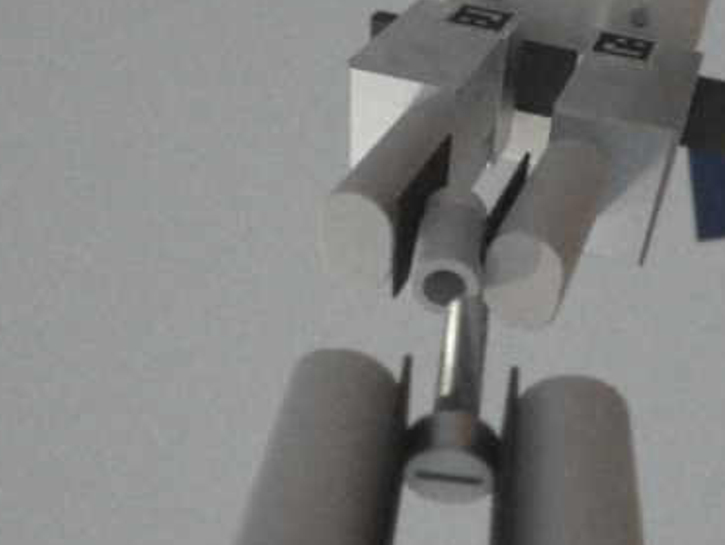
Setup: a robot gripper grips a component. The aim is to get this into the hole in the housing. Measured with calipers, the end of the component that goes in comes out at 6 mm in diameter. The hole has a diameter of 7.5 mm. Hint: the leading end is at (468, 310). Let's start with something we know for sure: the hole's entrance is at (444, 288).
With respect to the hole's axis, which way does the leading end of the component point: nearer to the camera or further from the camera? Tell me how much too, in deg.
Nearer, 5°
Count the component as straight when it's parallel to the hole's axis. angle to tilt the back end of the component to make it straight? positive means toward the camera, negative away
+5°
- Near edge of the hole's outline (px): (446, 269)
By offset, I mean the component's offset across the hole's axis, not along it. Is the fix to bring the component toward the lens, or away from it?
Away from the lens, 13 mm.
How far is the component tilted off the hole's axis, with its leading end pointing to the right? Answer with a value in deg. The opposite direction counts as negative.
0
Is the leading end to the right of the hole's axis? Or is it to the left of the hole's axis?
Right
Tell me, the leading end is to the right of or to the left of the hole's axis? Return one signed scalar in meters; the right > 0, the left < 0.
0.004
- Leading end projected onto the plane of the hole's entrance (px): (478, 223)
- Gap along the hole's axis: 0.023 m
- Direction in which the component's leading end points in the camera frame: [0.09, -0.74, 0.67]
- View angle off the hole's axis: 35°
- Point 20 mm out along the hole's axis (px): (433, 364)
